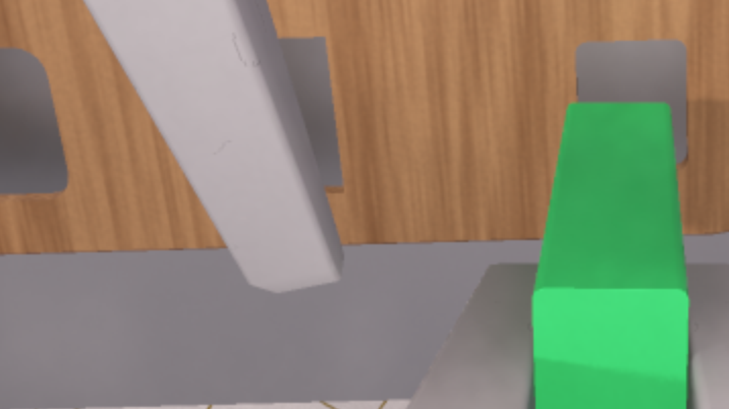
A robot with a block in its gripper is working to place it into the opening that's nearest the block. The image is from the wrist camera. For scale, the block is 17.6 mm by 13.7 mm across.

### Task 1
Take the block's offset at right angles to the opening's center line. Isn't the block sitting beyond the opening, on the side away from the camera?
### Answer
Yes
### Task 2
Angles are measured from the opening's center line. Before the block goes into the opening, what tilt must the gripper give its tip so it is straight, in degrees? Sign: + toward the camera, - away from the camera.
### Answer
+4°
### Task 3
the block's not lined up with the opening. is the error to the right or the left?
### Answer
to the left
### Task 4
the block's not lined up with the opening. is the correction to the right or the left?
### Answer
to the right
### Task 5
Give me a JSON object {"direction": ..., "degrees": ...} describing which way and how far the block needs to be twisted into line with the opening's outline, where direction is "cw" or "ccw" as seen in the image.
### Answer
{"direction": "ccw", "degrees": 2}
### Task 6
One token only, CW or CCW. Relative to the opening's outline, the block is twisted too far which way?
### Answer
CW
